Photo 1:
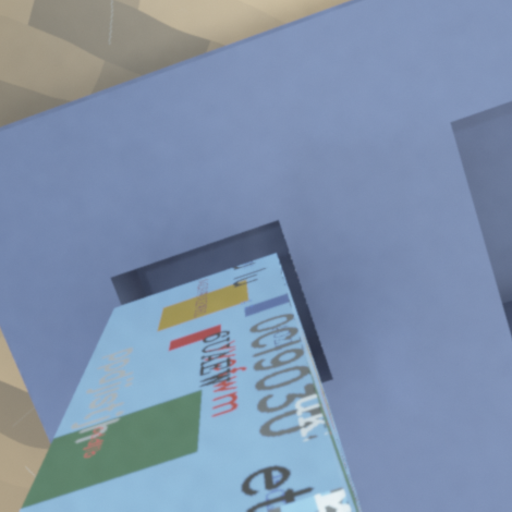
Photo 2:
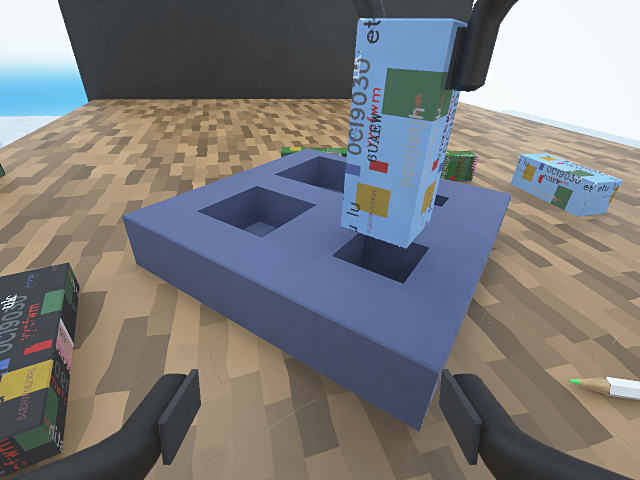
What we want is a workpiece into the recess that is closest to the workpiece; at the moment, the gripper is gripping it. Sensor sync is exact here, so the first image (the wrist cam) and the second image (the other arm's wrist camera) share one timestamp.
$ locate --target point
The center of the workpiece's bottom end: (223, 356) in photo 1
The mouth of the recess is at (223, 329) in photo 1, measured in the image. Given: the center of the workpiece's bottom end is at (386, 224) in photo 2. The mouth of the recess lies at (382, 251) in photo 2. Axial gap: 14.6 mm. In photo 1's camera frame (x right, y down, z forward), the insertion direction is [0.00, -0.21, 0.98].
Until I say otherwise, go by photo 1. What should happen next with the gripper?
It's lined up and straight, so push it straight in.
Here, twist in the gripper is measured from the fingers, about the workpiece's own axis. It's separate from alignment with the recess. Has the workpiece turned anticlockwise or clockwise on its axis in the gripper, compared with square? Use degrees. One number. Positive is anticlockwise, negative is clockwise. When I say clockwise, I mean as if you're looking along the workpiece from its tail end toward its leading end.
19
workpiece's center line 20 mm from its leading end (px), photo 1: (223, 404)
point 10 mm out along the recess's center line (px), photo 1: (223, 347)
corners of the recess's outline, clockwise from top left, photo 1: (110, 277), (278, 219), (333, 379), (171, 432)
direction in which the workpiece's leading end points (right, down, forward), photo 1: [0.00, -0.22, 0.98]
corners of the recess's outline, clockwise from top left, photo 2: (331, 255), (365, 226), (429, 247), (403, 283)
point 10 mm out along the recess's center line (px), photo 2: (385, 233)
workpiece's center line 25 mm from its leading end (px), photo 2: (395, 170)
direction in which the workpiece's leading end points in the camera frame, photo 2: [-0.04, 0.86, 0.51]
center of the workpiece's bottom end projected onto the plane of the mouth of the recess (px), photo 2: (382, 251)
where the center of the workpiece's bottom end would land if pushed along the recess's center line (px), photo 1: (223, 329)
